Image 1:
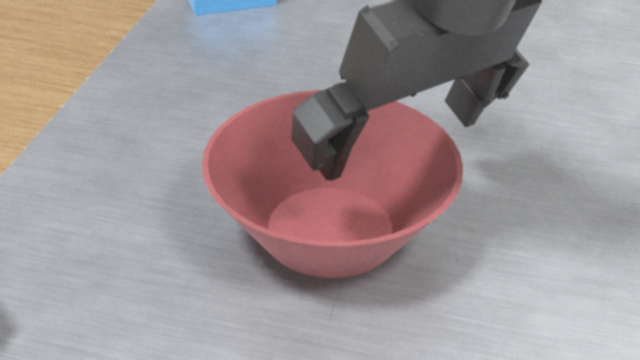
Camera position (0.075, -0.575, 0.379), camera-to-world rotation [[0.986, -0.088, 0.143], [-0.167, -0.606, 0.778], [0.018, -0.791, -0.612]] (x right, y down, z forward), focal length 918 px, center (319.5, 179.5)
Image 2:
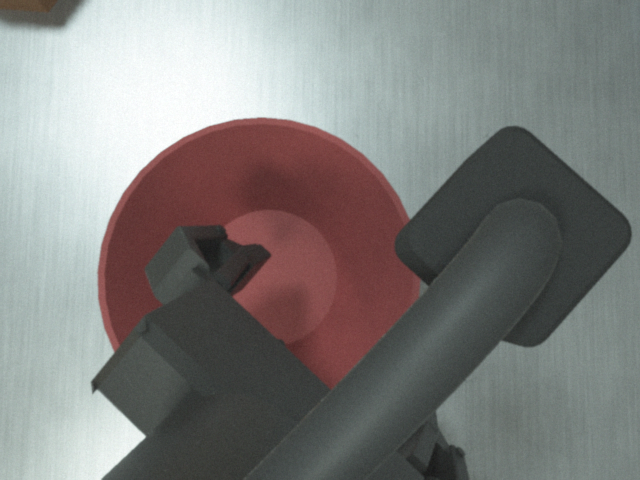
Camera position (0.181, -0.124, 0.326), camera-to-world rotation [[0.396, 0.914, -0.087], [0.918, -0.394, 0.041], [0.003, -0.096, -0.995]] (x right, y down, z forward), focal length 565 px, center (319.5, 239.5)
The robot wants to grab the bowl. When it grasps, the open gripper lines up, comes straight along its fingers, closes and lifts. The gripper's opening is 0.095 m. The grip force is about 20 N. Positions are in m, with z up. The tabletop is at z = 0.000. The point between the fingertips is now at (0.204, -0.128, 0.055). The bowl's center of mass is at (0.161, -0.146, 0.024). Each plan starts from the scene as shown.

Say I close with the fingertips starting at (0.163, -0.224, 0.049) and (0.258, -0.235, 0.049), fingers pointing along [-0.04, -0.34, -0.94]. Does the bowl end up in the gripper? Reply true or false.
false

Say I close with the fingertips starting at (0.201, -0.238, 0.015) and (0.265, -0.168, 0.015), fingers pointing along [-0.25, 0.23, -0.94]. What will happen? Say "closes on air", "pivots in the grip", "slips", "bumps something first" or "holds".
closes on air
